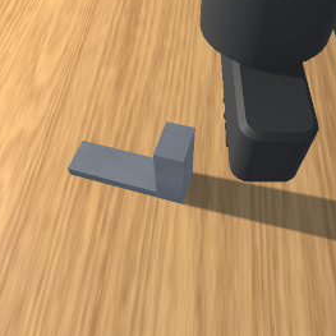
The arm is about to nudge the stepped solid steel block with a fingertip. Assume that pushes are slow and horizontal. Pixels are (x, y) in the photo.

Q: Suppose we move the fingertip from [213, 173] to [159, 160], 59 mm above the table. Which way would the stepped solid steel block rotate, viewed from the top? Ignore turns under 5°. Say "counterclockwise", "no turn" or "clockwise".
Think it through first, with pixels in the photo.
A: In the photo, it goes mostly left.
The center of mass is at [153, 166]. Projected to the push's height, it's at [150, 142].
The push's line passes below the center of mass.
Pushing left, below the center of mass, turns it clockwise.
Answer: clockwise
